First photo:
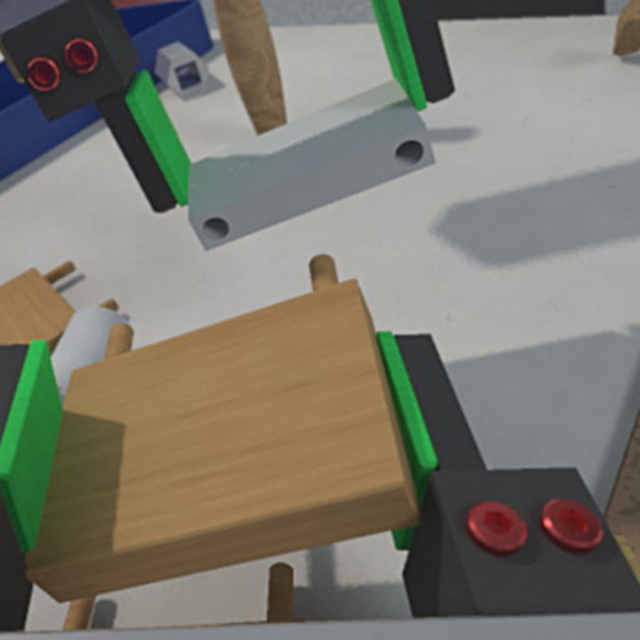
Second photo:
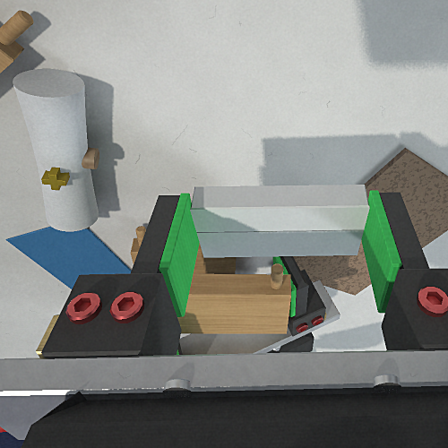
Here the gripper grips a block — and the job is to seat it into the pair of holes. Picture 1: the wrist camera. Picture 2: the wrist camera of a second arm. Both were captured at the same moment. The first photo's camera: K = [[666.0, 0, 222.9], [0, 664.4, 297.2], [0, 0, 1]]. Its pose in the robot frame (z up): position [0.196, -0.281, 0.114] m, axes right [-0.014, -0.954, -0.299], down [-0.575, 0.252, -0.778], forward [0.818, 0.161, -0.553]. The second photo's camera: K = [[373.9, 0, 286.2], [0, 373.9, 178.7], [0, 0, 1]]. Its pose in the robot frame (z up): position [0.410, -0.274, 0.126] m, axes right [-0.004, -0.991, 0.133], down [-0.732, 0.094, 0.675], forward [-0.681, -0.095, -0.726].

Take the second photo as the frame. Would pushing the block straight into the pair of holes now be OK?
No. Tilt the block's rear end 2 deg right, pivoting on its leading end. Move the block 20 mm right and 6 mm towards the camera. Then push it straight in.
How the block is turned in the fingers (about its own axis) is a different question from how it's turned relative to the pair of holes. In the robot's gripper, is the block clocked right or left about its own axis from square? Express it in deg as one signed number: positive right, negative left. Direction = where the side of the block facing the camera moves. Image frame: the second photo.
-23
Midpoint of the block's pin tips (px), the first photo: (217, 297)
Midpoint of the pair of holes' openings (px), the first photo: (309, 192)
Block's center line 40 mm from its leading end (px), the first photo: (213, 485)
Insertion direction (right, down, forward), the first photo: [-0.03, -0.62, 0.78]
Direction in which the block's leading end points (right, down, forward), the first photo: [0.01, -0.64, 0.77]
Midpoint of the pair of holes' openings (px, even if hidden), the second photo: (280, 245)
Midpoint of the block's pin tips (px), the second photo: (222, 267)
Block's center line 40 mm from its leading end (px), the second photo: (229, 315)
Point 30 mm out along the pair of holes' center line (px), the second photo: (281, 289)
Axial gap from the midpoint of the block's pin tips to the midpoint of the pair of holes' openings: 18 mm
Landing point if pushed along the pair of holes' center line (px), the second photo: (215, 238)
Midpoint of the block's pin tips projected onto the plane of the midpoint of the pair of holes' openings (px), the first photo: (215, 241)
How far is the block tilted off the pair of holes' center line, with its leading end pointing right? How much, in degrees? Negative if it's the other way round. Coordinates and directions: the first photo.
+2
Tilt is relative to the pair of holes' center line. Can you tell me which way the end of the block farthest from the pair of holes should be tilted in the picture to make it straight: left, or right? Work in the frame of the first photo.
Right
